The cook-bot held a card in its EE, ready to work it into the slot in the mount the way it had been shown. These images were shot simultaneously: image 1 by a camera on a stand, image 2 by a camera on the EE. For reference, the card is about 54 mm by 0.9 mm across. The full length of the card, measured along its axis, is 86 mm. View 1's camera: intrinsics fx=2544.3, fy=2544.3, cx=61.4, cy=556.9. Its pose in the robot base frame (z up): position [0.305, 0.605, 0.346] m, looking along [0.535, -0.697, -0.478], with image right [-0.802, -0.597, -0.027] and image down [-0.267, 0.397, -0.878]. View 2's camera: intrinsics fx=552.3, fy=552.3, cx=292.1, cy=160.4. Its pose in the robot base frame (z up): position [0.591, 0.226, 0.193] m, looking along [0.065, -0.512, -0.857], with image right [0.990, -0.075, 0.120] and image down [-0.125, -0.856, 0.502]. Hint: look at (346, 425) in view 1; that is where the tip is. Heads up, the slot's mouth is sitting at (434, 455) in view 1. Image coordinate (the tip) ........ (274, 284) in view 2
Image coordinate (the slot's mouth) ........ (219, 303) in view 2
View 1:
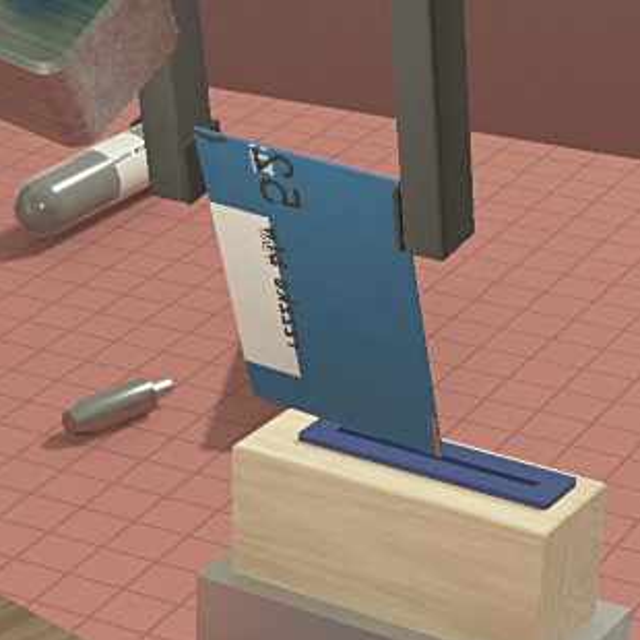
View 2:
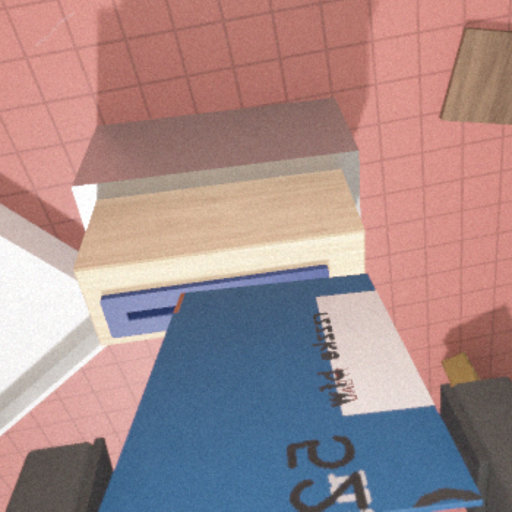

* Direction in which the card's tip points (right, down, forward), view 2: [-0.05, -0.16, 0.99]
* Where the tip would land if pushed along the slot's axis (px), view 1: (345, 456)
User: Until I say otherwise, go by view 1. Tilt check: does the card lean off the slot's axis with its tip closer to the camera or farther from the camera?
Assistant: Farther
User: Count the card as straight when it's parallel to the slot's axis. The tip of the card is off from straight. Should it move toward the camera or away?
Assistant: toward
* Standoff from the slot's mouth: 0.0085 m
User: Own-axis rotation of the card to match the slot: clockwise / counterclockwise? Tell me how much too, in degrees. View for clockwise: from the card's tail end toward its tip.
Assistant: Counterclockwise, 1 degree
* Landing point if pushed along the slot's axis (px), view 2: (272, 264)
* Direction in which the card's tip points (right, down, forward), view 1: [0.21, 0.66, 0.72]
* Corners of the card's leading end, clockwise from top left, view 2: (185, 292), (362, 273), (362, 276), (185, 295)
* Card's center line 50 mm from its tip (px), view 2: (279, 380)
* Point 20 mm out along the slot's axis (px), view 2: (219, 355)
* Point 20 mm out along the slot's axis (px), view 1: (438, 381)
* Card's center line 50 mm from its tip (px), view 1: (317, 274)
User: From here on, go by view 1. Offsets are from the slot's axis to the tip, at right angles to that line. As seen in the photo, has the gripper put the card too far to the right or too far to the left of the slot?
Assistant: It has put it too far to the left.
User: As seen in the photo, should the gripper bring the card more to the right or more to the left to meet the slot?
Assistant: It should bring it more to the right.
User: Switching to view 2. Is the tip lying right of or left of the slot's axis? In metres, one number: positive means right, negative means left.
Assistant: 0.0169
